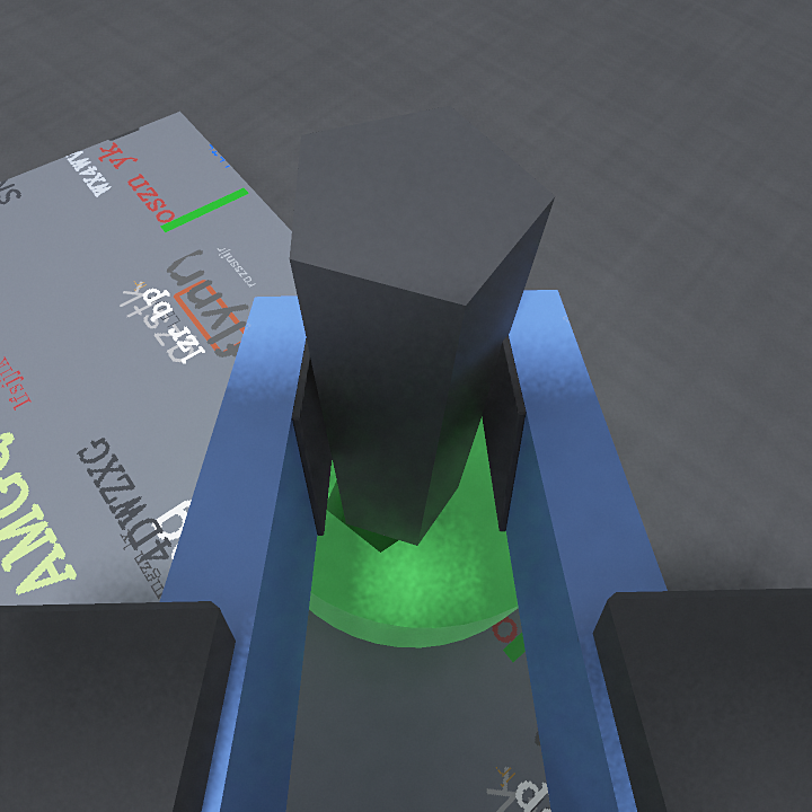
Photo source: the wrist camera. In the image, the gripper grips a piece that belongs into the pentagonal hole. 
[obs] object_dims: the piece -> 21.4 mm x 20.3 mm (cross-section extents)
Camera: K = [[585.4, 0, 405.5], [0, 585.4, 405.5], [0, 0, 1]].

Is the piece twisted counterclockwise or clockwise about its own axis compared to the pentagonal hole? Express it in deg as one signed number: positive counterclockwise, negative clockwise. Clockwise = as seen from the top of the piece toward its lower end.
21
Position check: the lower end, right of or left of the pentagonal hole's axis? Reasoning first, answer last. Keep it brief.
Lower end at (397, 487), pentagonal hole at (383, 492)
Gap along the axis ≈ 9.2 mm
Pushed straight in, it lands at (394, 504)
Its miss has a component of 12.7 px right
Scale that way ≈ 5.07 px/mm
Offset = 12.7 / 5.07 = 2.5 mm
So: right
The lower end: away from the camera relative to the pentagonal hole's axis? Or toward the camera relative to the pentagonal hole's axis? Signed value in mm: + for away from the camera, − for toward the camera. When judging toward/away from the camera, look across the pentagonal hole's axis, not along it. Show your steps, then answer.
Lower end at (397, 487), pentagonal hole at (383, 492)
Gap along the axis ≈ 9.2 mm
Pushed straight in, it lands at (394, 504)
Its miss has a component of 10.1 px toward the camera
Scale that way ≈ 4.84 px/mm
Offset = 10.1 / 4.84 = 2.1 mm
So: -2.1
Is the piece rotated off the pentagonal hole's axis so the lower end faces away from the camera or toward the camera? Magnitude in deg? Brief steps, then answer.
If it were straight, the piece would be seen about 21° from end-on
It's seen about 19° from end-on
Its top leans 21 - 19 = 2° toward the camera, so its lower end points away from the camera
So: away, 2 degrees
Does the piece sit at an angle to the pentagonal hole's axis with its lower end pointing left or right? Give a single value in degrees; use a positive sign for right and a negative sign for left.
2
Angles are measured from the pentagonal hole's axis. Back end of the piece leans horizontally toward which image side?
Left
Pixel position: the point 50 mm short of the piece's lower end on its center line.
(405, 332)
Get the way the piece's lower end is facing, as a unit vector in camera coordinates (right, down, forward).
[-0.03, 0.46, 0.89]
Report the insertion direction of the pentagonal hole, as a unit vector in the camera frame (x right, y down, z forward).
[-0.06, 0.47, 0.88]
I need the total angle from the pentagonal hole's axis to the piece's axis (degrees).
2 degrees
